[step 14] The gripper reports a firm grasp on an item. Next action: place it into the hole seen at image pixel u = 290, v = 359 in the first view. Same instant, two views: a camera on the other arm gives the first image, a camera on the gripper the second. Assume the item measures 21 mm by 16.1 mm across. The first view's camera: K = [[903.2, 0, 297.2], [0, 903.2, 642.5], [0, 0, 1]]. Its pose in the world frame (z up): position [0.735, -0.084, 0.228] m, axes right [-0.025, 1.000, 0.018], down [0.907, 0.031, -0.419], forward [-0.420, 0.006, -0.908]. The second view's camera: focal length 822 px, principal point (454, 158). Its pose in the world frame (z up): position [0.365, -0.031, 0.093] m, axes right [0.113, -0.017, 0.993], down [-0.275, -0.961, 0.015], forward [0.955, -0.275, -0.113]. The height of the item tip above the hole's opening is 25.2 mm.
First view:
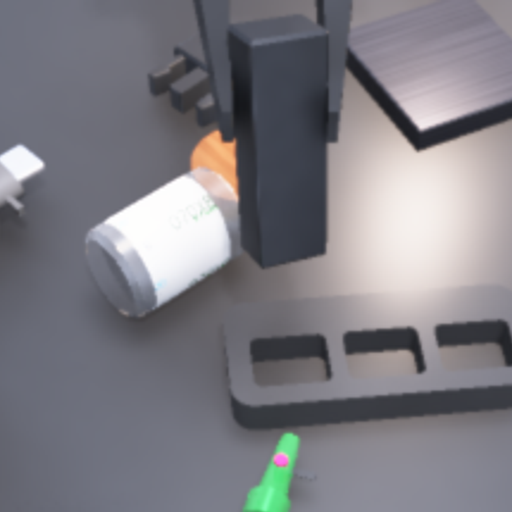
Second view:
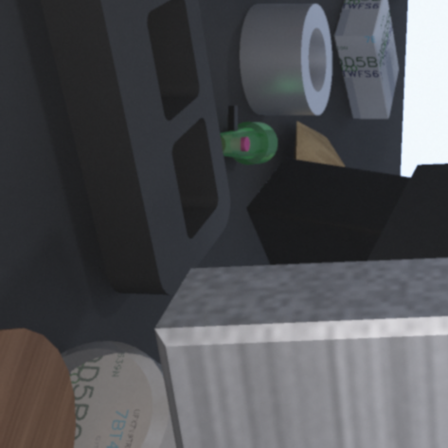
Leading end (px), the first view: (283, 251)
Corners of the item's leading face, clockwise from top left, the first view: (243, 247), (303, 234), (323, 255), (262, 268)
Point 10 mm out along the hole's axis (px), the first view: (290, 336)
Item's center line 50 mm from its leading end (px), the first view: (277, 54)
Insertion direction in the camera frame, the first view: [-0.02, 0.42, 0.91]
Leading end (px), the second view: (278, 217)
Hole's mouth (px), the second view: (196, 177)
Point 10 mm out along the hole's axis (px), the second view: (238, 178)
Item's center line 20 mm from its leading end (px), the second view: (362, 233)
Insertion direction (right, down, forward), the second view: [-0.99, -0.01, 0.11]
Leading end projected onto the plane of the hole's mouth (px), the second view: (163, 214)
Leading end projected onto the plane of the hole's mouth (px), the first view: (283, 316)
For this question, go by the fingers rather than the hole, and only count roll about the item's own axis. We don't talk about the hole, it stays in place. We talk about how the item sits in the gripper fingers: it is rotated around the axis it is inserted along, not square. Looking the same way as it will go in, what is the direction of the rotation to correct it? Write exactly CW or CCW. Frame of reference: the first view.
CW
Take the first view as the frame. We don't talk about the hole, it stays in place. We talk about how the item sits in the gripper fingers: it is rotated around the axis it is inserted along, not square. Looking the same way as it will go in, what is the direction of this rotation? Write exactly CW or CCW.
CCW
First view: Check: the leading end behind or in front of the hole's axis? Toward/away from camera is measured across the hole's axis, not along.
Behind
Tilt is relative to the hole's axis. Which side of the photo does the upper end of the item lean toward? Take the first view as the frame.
The left.
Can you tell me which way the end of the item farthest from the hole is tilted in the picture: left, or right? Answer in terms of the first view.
Left
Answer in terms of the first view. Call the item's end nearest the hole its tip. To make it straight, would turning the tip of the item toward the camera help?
No
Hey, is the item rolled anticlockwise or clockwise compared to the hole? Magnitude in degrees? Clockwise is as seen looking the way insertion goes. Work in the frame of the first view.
Anticlockwise, 17°
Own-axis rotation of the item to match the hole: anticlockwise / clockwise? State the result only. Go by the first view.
Clockwise
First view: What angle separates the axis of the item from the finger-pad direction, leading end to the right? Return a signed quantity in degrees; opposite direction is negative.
2
